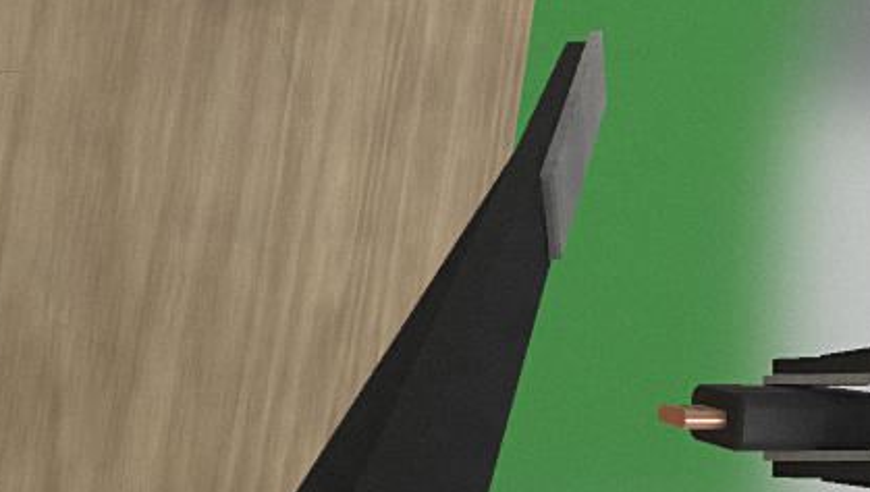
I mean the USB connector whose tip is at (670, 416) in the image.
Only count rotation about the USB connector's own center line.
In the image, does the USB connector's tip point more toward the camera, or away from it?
Toward

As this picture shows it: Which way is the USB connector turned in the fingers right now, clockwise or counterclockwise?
Clockwise
